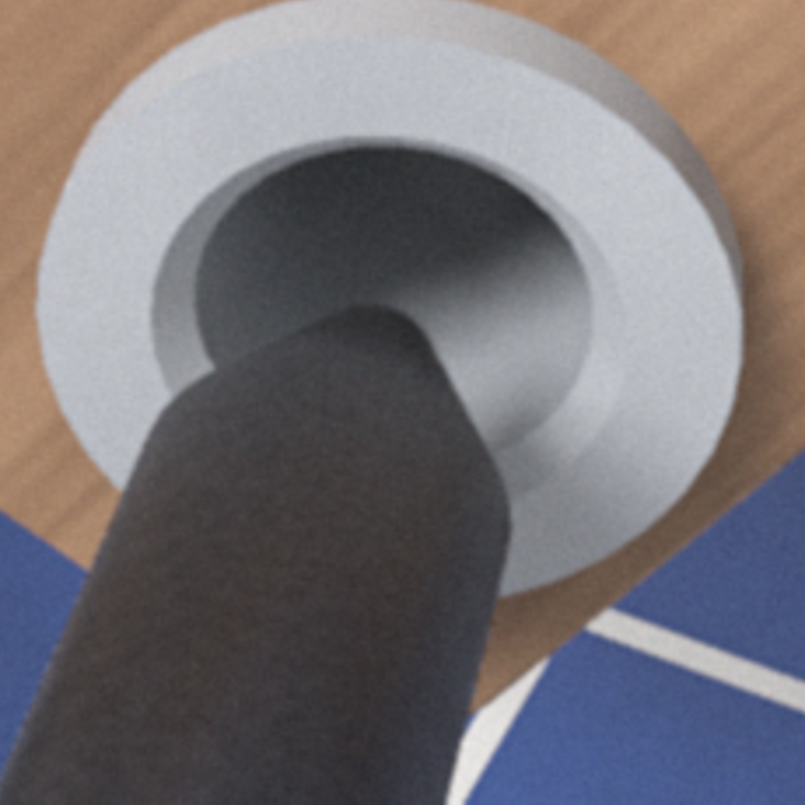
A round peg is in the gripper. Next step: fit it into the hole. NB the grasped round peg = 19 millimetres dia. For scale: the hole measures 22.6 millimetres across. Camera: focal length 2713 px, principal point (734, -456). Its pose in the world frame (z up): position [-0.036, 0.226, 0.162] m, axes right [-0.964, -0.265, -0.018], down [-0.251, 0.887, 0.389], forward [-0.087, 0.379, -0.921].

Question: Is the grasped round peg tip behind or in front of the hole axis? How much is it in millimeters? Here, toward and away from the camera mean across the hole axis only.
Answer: 3 mm in front
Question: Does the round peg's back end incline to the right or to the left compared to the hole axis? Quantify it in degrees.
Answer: 5 deg left
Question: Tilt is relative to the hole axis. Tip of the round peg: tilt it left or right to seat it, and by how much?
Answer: Left by 5°
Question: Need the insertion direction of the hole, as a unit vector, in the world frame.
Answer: [0.00, 0.00, -1.00]
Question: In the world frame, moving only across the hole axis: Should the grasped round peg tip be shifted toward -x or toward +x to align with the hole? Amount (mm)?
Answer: 1 mm -x
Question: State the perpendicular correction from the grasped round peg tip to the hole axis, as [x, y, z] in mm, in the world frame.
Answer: [-0.7, 2.5, 0.0]
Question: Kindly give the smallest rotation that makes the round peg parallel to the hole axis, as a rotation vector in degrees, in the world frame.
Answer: [2, -5, 0]
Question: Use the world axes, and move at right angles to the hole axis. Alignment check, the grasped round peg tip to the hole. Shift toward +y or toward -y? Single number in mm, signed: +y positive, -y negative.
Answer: 3
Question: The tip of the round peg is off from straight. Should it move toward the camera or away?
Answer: away
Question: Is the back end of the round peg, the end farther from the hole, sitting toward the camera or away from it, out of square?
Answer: Away from it
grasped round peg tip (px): (375, 353)
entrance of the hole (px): (389, 335)
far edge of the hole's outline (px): (356, 490)
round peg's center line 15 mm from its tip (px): (306, 559)
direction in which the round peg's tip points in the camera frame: [0.10, -0.40, 0.91]
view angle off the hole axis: 40 deg
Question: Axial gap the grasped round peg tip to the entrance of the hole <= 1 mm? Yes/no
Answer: no
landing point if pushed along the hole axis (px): (387, 296)
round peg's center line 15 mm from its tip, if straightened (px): (332, 558)
